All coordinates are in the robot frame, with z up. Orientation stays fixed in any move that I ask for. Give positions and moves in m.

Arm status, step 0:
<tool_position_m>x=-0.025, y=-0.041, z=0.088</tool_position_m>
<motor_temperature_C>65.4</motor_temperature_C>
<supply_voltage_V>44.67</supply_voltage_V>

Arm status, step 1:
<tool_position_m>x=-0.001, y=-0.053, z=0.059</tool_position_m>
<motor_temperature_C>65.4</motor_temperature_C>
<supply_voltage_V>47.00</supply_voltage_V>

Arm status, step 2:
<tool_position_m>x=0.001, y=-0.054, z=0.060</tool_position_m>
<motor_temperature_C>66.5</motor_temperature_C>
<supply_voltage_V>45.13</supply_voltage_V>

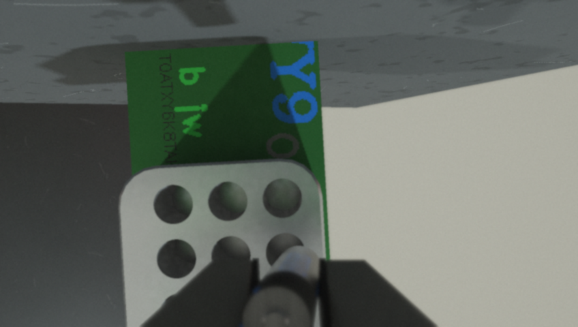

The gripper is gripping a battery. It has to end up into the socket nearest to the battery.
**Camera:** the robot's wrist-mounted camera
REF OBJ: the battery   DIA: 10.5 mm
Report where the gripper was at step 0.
x=-0.025, y=-0.041, z=0.088
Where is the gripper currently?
x=0.001, y=-0.054, z=0.060
